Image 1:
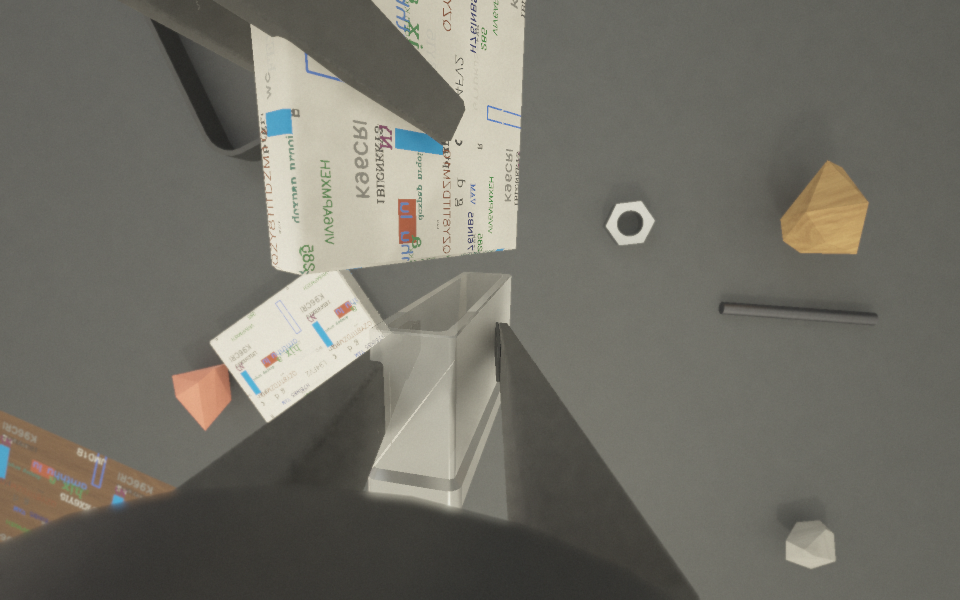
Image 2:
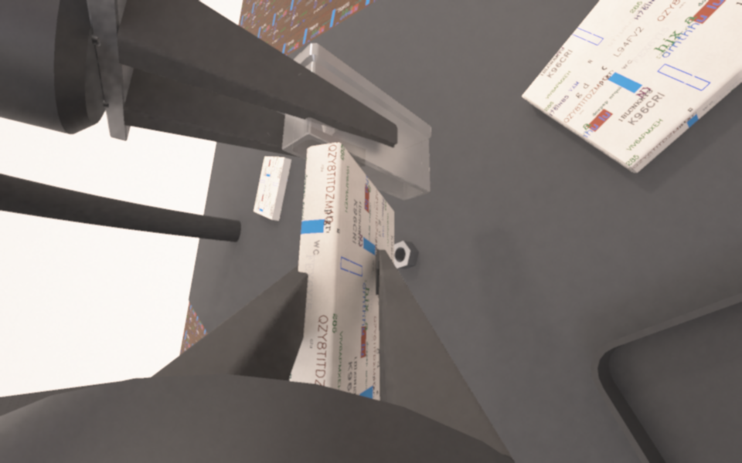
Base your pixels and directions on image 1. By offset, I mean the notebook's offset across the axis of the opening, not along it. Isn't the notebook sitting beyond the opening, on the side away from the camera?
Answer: No
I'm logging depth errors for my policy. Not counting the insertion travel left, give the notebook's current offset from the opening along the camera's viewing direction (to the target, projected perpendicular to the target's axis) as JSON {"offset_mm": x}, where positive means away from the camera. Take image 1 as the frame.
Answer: {"offset_mm": -8.3}
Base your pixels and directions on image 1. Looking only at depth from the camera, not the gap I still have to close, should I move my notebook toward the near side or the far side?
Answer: Toward the far side.
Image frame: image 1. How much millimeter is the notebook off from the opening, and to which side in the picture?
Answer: 11.1 mm to the left
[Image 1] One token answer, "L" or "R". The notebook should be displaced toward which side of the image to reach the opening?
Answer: R
